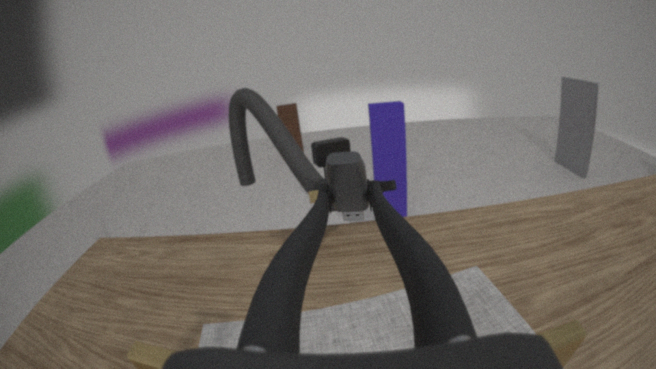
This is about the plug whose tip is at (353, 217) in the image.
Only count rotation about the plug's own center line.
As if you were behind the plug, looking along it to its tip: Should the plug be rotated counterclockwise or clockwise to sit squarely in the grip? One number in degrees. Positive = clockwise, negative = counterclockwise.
-4

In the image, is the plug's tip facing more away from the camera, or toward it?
away
